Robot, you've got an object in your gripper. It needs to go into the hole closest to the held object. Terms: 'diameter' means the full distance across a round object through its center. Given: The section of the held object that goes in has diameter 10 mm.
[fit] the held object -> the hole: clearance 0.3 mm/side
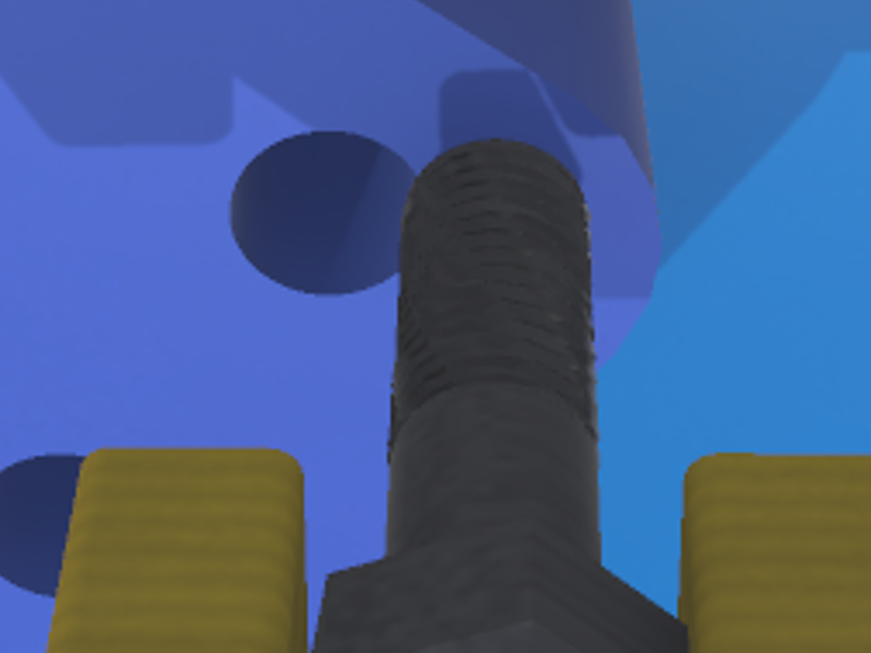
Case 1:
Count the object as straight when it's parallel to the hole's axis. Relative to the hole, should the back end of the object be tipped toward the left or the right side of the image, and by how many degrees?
Toward the right side, 2 degrees
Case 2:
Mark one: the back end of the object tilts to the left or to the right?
left
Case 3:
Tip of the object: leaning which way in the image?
Right
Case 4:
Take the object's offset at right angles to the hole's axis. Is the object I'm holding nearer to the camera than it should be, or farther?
It's nearer than it should be.
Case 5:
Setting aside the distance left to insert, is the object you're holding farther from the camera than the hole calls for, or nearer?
Nearer
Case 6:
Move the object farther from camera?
Yes
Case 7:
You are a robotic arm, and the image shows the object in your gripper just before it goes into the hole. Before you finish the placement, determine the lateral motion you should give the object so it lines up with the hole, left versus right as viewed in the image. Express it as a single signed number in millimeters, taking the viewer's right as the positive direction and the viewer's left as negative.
-9 mm
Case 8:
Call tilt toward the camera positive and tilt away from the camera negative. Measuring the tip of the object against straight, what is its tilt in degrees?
-3°
